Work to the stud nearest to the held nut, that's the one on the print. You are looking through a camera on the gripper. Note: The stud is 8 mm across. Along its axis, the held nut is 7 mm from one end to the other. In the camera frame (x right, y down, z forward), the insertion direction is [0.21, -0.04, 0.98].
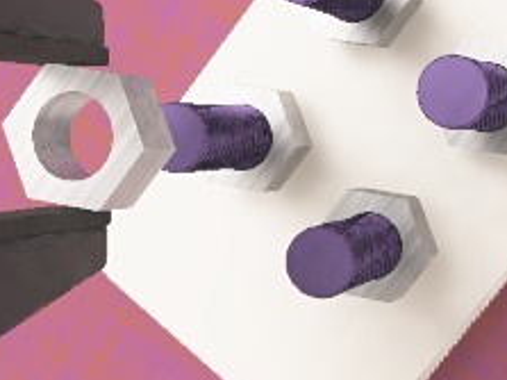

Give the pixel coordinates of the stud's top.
x=172, y=137
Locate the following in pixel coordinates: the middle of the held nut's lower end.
x=108, y=137
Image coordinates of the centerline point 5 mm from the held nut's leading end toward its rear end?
x=82, y=136
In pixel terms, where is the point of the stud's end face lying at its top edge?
x=172, y=102
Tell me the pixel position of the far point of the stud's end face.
x=140, y=137
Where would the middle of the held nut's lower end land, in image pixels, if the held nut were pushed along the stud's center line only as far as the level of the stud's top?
x=166, y=137
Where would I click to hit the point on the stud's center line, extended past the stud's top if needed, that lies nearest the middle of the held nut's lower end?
x=115, y=138
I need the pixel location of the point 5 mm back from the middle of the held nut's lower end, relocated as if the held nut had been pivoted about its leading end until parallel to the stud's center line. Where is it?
x=83, y=137
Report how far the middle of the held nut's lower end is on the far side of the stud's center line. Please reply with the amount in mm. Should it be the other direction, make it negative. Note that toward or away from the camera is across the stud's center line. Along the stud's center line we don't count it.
1
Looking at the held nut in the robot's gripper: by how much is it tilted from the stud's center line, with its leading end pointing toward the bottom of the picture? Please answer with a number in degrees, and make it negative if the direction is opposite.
1
